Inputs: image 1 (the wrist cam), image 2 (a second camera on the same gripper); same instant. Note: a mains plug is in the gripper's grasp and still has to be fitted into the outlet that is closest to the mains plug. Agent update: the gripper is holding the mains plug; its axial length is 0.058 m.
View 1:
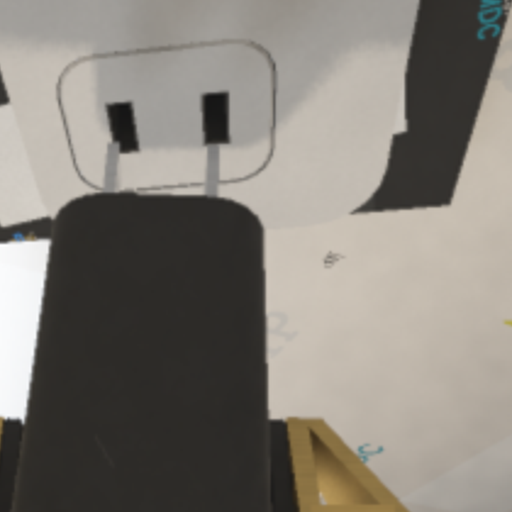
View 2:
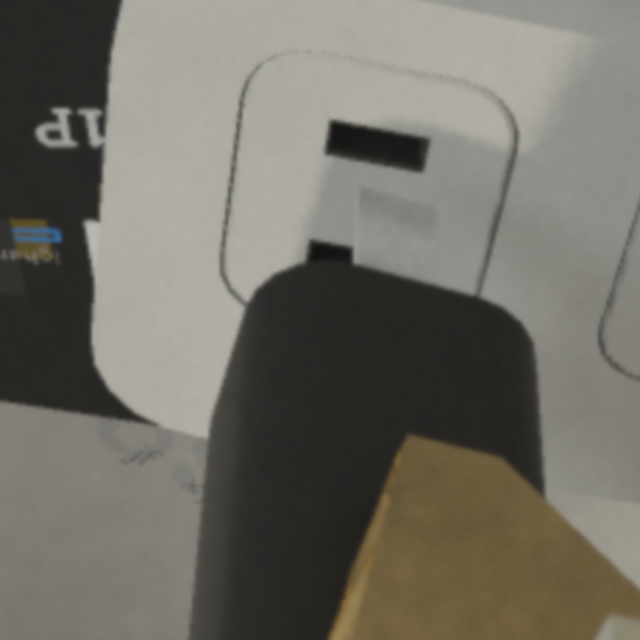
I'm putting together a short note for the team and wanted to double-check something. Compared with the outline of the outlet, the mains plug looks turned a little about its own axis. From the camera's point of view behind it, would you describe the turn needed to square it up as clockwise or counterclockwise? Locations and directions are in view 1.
Counterclockwise
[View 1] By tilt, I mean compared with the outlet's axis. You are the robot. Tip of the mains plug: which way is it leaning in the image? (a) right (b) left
a
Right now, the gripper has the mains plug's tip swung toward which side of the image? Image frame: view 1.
Right
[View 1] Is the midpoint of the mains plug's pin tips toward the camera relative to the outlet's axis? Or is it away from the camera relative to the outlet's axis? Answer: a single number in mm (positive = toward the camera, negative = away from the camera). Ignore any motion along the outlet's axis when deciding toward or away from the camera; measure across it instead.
0.8
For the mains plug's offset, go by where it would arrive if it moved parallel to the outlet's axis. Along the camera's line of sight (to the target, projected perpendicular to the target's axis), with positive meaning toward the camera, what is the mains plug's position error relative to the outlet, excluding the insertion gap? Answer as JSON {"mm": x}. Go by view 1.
{"mm": 0.8}
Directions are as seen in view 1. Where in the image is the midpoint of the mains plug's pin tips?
[162, 162]
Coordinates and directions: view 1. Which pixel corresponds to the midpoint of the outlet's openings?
[169, 124]
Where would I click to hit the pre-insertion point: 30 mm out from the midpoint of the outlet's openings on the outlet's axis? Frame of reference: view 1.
[170, 298]
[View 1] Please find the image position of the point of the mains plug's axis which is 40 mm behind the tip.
[147, 424]
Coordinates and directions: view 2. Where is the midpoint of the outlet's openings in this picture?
[365, 206]
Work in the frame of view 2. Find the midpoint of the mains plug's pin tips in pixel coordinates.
[373, 261]
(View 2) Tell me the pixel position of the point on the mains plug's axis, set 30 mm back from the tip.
[368, 512]
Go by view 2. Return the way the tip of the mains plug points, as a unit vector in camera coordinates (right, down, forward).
[-0.09, -0.75, 0.66]
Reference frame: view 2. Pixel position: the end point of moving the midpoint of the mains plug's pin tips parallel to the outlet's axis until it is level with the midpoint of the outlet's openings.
[377, 201]
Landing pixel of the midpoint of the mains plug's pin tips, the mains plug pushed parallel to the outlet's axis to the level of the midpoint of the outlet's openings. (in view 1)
[162, 119]
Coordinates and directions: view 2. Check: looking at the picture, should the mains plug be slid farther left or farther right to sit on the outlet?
Farther left
